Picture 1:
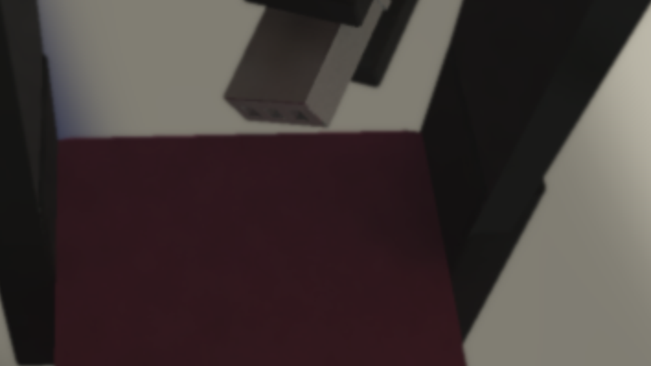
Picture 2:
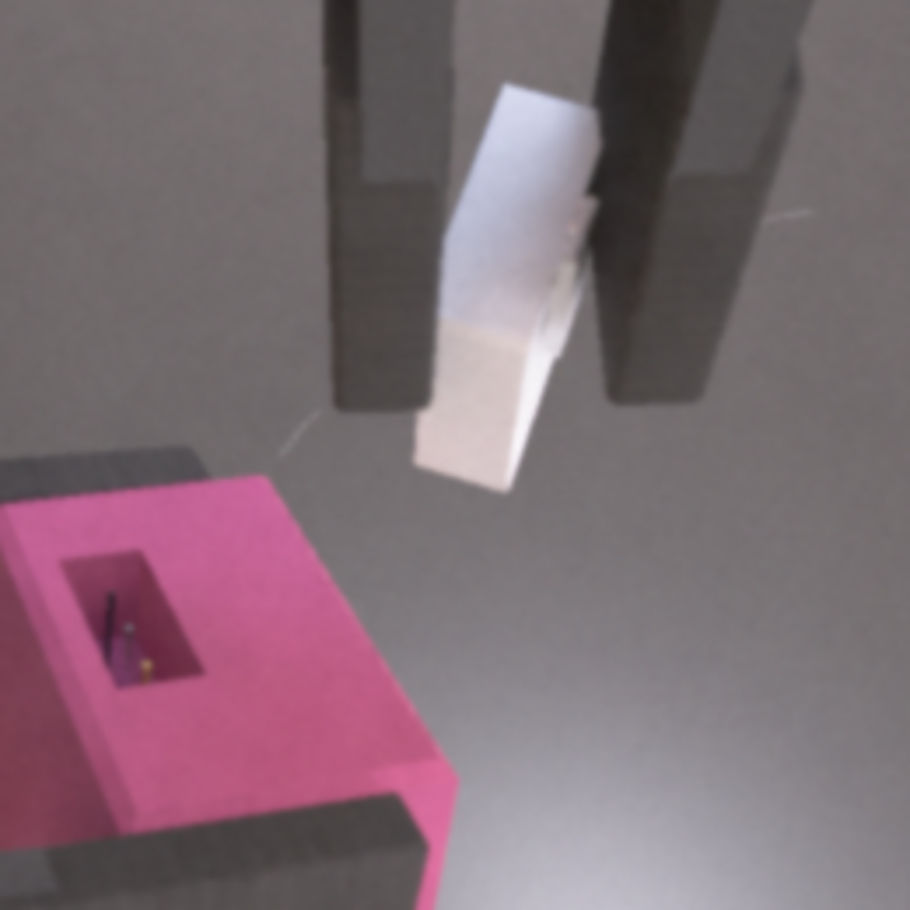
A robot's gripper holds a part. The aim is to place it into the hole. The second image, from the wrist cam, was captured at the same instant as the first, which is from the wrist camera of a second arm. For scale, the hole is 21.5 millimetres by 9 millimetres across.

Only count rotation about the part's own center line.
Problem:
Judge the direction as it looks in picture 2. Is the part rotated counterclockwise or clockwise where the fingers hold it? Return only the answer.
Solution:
clockwise
